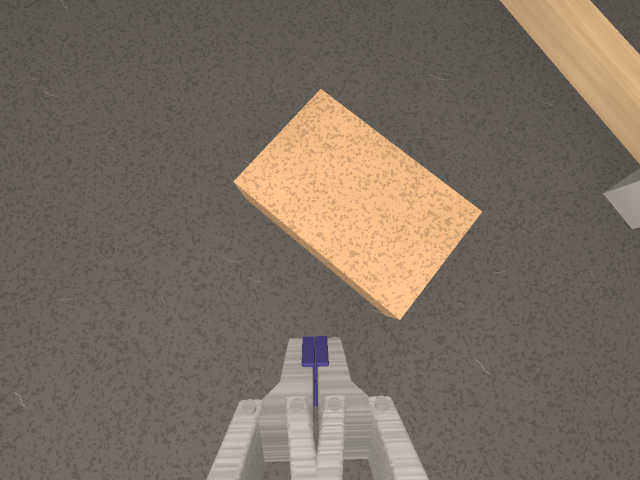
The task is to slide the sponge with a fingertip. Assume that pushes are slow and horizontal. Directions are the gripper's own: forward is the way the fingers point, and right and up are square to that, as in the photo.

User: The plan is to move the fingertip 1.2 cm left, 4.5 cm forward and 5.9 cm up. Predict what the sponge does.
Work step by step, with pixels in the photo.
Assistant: The push goes from (315, 357) to (287, 191).
In the photo, it goes mostly up.
The center of mass is at (353, 205). Projected to the push's height, it's at (355, 201).
The push's line passes left of the center of mass.
Pushing up, left of the center of mass, turns it clockwise.
Answer: It slides, and turns clockwise by about 25° (seen from above).
